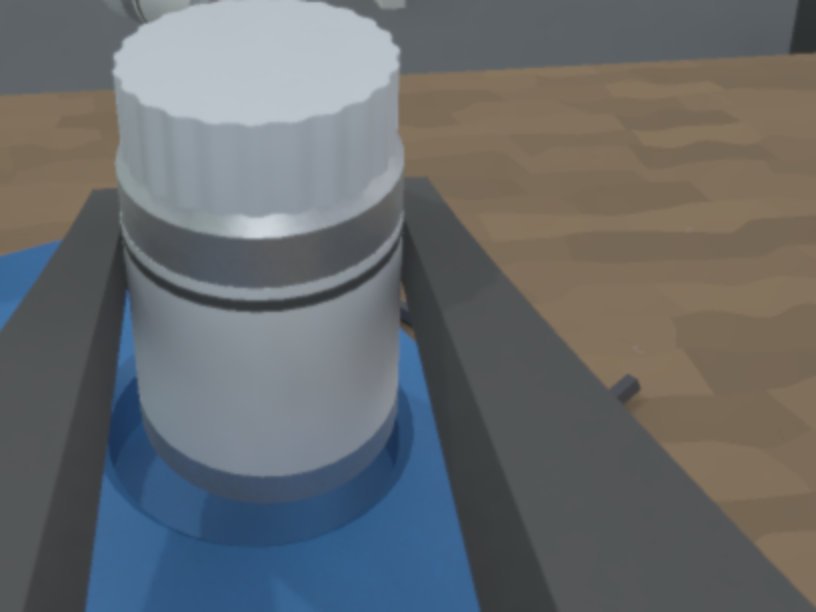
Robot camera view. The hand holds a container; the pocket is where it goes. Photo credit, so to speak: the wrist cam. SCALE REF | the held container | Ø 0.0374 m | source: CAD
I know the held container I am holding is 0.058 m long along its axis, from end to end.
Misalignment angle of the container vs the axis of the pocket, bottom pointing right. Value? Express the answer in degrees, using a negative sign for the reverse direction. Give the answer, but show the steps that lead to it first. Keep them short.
Bottom at (268, 403)
50 mm back along its center line: (257, 106)
If it were straight, that would be at (268, 91)
The difference has a component of 10.5 px left
At about 7.7 px/mm, that's 10.5 / 7.7 = 1.4 mm
Its tail end leans asin(1.4 / 50) = 2° that way, so its bottom points right
Final answer: +2

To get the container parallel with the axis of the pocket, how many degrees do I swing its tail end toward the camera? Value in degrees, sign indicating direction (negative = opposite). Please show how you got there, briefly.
Bottom at (268, 403)
50 mm back along its center line: (257, 106)
If it were straight, that would be at (268, 91)
The difference has a component of 13.5 px toward the camera
At about 3.15 px/mm, that's 13.5 / 3.15 = 4.3 mm
Its tail end leans asin(4.3 / 50) = 5° that way, so its bottom points away from the camera
Final answer: -5

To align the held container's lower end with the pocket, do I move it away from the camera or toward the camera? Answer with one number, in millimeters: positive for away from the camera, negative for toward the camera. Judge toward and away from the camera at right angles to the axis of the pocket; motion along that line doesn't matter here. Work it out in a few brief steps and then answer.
Bottom at (268, 403), pocket at (253, 412)
Gap along the axis ≈ 3.3 mm
Pushed straight in, it lands at (268, 421)
Its miss has a component of 8.4 px toward the camera
Scale that way ≈ 4.82 px/mm
Offset = 8.4 / 4.82 = 1.7 mm
Final answer: +1.7

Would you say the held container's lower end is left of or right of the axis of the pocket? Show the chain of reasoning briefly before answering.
Bottom at (268, 403), pocket at (253, 412)
Gap along the axis ≈ 3.3 mm
Pushed straight in, it lands at (268, 421)
Its miss has a component of 15.4 px right
Scale that way ≈ 6.67 px/mm
Offset = 15.4 / 6.67 = 2.3 mm
Final answer: right
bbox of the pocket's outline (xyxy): [107, 322, 399, 533]
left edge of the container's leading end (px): (156, 405)
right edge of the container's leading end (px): (381, 400)
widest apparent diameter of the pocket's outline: 293 px
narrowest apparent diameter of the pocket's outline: 211 px
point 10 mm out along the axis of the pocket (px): (252, 357)
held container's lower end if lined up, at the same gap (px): (253, 394)
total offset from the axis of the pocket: 2.9 mm
